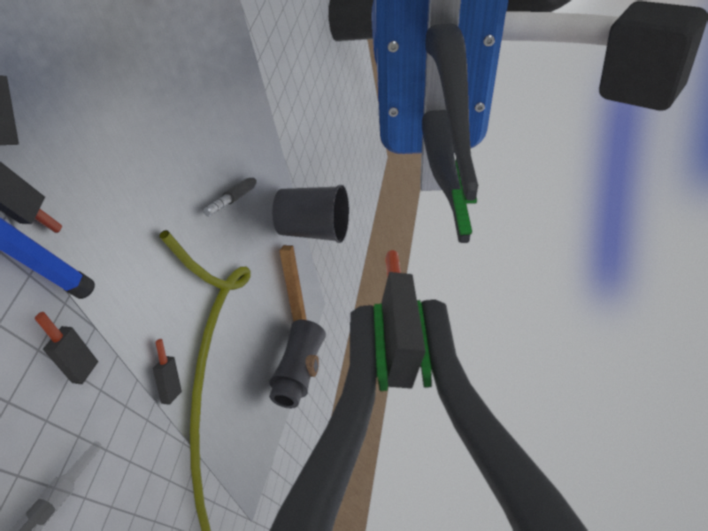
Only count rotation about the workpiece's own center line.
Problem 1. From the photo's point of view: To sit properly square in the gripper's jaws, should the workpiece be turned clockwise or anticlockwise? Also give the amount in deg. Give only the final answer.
anticlockwise, 15°

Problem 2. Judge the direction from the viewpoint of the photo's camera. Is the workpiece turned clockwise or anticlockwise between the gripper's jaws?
clockwise

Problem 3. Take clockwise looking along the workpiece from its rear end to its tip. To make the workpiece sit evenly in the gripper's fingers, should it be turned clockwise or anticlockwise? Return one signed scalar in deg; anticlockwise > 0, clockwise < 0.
15
